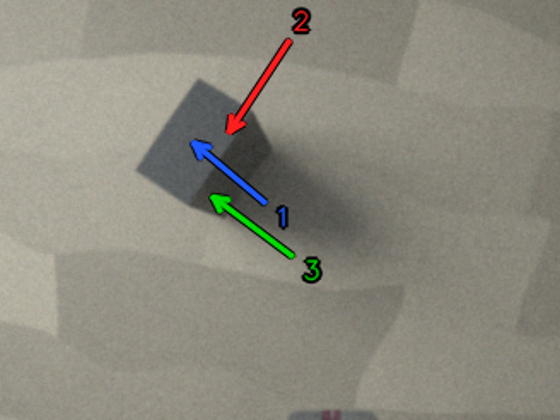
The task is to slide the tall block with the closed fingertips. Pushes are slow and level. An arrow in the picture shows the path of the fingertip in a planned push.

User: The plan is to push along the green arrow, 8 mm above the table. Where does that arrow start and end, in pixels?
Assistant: From (291, 255) to (213, 197)

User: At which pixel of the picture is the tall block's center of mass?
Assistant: (212, 157)

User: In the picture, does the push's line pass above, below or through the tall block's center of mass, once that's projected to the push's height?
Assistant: Below it

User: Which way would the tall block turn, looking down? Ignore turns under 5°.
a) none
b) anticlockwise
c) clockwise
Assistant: c
